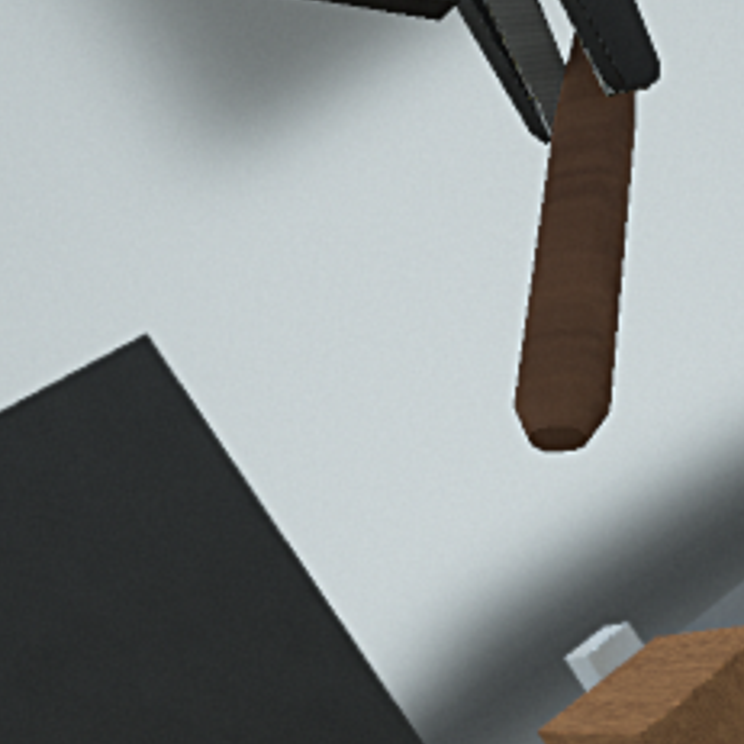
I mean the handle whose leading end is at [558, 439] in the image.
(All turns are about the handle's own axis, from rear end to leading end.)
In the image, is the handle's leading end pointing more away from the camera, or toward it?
toward

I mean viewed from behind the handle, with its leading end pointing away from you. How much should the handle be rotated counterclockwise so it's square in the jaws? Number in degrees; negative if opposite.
-29

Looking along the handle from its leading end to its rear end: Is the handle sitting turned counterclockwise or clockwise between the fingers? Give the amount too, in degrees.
clockwise, 29 deg

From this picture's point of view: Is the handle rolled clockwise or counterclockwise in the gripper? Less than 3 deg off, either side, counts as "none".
clockwise

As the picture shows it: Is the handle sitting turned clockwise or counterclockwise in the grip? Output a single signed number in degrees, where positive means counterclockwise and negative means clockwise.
-29
